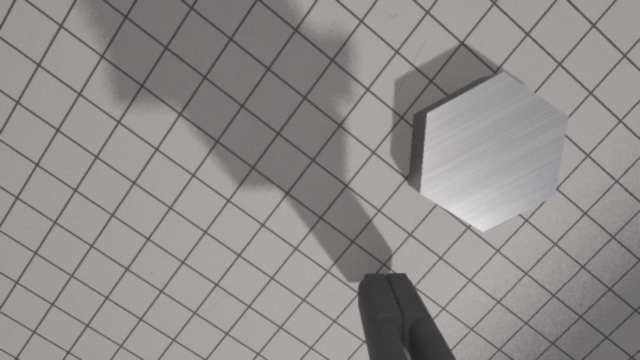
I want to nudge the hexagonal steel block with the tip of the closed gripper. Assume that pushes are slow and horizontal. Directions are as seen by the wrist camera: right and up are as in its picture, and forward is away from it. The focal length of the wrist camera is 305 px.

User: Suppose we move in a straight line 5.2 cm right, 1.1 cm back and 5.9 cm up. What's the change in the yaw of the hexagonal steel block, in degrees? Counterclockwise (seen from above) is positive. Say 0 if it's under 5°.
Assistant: 41

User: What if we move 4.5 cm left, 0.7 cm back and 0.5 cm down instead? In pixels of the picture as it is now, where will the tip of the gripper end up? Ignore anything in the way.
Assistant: (281, 312)
